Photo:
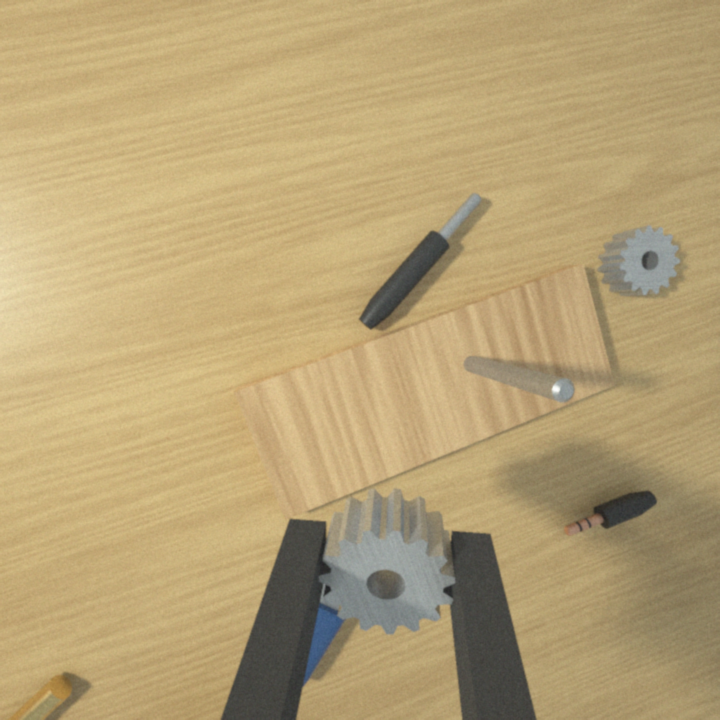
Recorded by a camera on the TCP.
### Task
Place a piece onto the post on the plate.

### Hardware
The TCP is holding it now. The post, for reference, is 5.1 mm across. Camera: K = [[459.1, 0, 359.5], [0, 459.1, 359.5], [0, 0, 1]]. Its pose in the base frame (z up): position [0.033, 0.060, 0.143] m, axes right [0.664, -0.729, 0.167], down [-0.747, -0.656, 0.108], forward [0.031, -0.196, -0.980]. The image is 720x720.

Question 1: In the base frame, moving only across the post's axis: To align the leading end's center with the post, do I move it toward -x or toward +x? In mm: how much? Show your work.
Move to the right ≈ 39.5 mm, along [0.67, -0.74, 0.00]
Move toward the bottom of the picture ≈ -24.5 mm, along [-0.74, -0.67, 0.00]
x: 39.5 × 0.67 + -24.5 × -0.74 = 44.6 mm
Answer: +x, 44.6 mm
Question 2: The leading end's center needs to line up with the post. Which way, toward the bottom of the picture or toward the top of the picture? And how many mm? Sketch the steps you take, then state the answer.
Leading end at (388, 538), post at (566, 391)
Gap along the axis ≈ 7.9 mm
Pushed straight on, it lands at (379, 518)
Its miss has a component of 117.3 px toward the bottom of the picture
Scale that way ≈ 4.79 px/mm
Offset = 117.3 / 4.79 = 24.5 mm
Answer: Up, 24.5 mm
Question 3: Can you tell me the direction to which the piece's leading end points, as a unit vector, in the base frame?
[0.35, -0.02, -0.94]
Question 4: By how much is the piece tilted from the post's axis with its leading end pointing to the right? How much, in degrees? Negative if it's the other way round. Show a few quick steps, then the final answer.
Leading end at (388, 538)
10 mm back along its center line: (386, 582)
If it were straight, that would be at (402, 568)
The difference has a component of 15.2 px to the left
At about 6.08 px/mm, that's 15.2 / 6.08 = 2.5 mm
Its rear end leans asin(2.5 / 10) = 14° that way, so its leading end points to the right
Answer: 14
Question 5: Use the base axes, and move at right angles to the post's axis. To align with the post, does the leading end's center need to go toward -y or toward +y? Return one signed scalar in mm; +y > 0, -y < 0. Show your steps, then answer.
Move to the right ≈ 39.5 mm, along [0.67, -0.74, 0.00]
Move toward the bottom of the picture ≈ -24.5 mm, along [-0.74, -0.67, 0.00]
y: 39.5 × -0.74 + -24.5 × -0.67 = -12.8 mm
Answer: -12.8
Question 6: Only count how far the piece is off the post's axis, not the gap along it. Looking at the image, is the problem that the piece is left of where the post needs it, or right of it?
It's left of it.
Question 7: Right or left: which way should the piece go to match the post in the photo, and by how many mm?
Right, 39.5 mm
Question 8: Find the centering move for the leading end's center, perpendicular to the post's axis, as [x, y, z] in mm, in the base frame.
[44.7, -12.7, 0.0]
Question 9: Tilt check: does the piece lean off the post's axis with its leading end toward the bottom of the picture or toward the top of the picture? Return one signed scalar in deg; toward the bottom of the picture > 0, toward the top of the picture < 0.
-14
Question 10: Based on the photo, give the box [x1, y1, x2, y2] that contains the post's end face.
[559, 383, 573, 399]
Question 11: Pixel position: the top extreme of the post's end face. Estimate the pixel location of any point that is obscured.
(566, 383)
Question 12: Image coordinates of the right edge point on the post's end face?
(573, 391)
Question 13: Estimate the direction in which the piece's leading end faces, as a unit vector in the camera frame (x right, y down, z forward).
[0.09, -0.35, 0.93]
